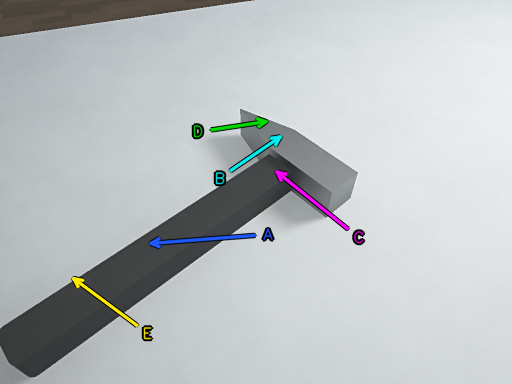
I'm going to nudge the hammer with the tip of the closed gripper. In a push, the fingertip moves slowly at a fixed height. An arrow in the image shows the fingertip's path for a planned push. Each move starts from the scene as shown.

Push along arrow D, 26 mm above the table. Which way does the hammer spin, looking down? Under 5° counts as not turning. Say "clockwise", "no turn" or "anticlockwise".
clockwise

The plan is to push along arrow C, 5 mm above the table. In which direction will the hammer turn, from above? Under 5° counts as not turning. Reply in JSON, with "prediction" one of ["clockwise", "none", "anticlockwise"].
{"prediction": "none"}
